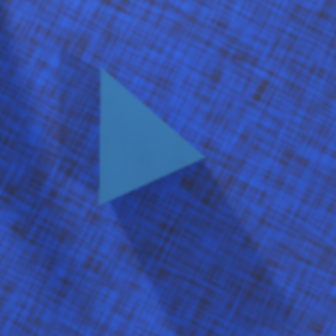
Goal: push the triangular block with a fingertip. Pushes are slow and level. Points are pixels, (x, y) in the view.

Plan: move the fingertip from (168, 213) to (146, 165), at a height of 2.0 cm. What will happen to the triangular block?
It slides along with almost no turn.

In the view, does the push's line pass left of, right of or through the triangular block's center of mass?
Through it

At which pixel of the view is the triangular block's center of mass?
(137, 144)

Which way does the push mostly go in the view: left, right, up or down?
up
